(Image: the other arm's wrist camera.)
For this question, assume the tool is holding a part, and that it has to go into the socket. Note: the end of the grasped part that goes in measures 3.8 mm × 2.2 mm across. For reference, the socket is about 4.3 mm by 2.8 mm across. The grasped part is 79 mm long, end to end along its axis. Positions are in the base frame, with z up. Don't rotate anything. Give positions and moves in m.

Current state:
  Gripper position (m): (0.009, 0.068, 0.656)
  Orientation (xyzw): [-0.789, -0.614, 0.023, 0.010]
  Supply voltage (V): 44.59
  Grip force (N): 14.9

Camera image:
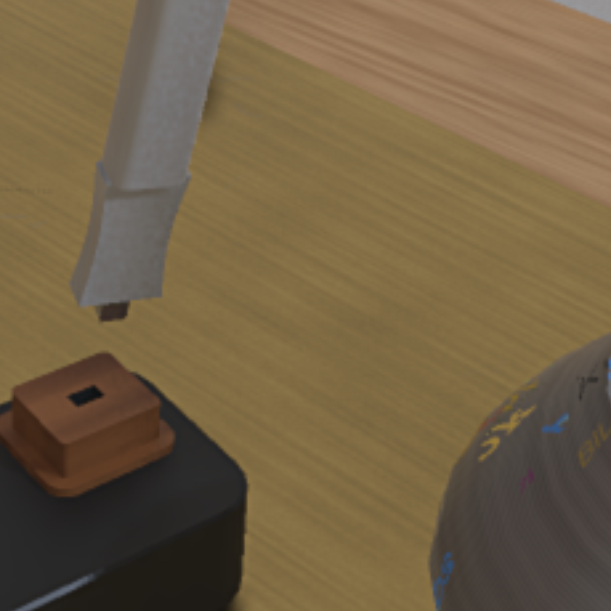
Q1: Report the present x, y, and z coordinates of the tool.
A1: (0.009, 0.068, 0.656)

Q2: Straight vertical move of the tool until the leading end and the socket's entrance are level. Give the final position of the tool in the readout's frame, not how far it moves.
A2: (0.009, 0.068, 0.645)
